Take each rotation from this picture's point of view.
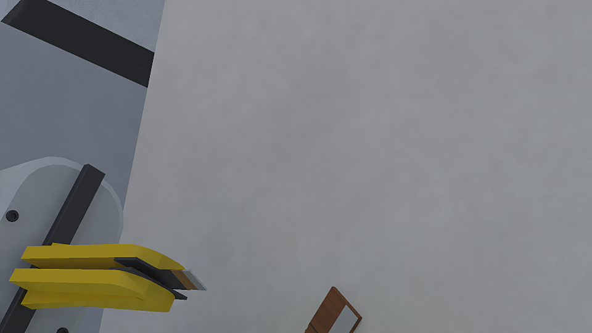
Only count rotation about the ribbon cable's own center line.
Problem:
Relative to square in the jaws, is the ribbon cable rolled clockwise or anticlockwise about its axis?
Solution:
clockwise

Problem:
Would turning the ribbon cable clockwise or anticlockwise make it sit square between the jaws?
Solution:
anticlockwise
